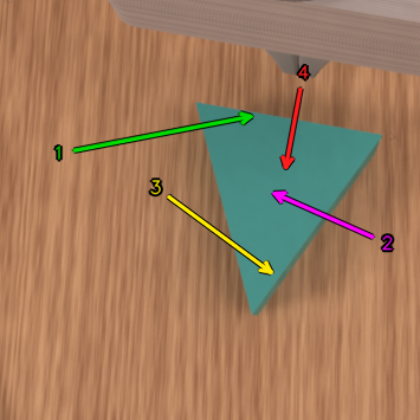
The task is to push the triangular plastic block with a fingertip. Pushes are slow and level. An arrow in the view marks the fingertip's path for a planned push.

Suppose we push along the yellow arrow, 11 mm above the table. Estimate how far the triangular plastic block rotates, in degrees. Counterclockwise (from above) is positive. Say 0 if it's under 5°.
27
